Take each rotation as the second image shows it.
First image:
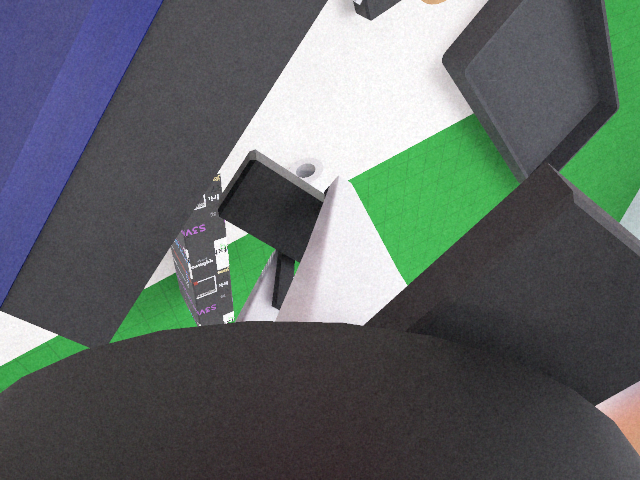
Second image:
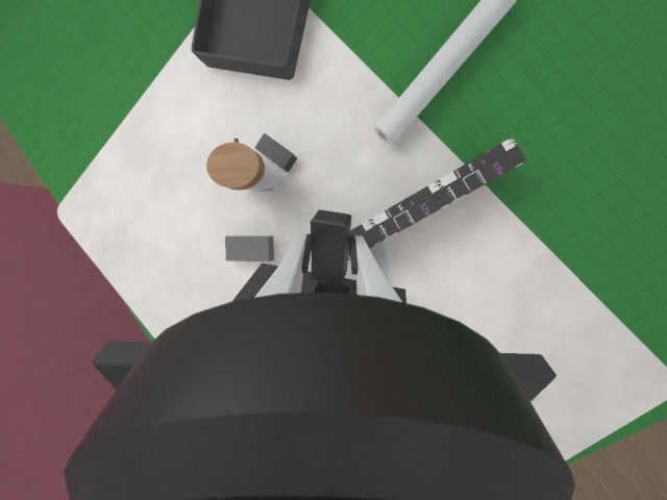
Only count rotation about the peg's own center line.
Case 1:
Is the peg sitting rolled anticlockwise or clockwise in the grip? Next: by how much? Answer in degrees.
clockwise, 14°
